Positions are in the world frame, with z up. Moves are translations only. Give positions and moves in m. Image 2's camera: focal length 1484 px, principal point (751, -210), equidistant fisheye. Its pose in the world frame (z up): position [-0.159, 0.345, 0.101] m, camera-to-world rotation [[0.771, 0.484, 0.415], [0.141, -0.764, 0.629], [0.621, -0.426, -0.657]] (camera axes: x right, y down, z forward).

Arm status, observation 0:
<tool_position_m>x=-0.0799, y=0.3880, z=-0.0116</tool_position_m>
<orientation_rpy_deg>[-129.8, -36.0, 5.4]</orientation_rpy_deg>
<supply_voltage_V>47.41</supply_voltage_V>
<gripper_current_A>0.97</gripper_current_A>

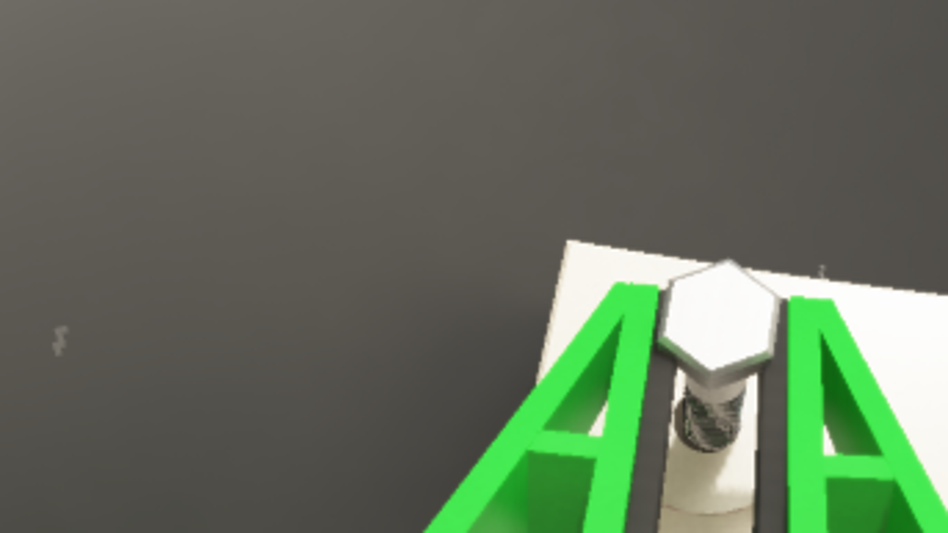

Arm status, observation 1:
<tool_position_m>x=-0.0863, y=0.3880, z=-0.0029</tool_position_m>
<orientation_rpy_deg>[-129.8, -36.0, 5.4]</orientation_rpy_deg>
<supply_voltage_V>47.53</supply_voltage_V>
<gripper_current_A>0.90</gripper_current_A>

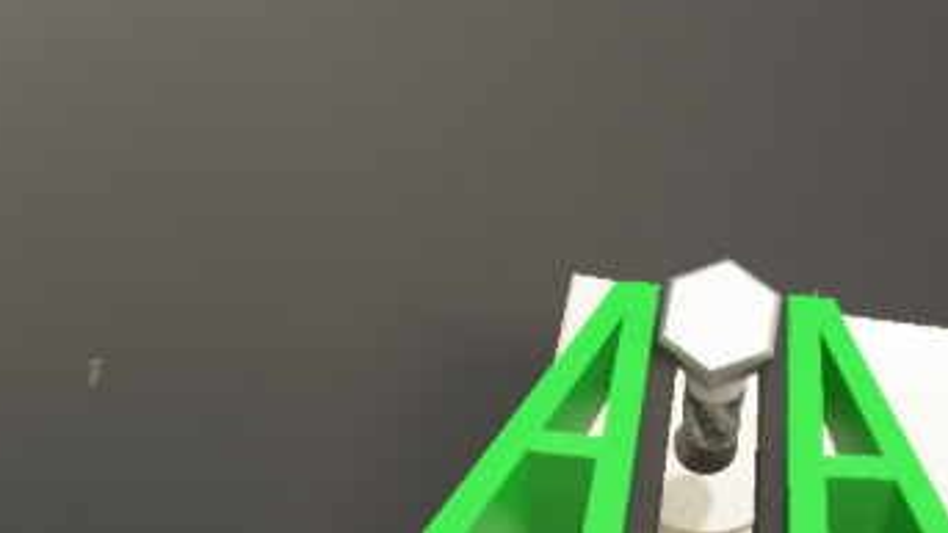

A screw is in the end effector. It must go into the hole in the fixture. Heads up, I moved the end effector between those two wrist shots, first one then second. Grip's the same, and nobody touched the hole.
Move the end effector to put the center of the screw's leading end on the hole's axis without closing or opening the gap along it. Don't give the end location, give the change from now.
x=-0.0005, y=0.0006, z=-0.0003
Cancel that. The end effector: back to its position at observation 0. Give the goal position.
x=-0.0799, y=0.3880, z=-0.0116
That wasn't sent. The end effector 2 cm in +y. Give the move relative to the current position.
x=0.0000, y=0.0200, z=0.0000
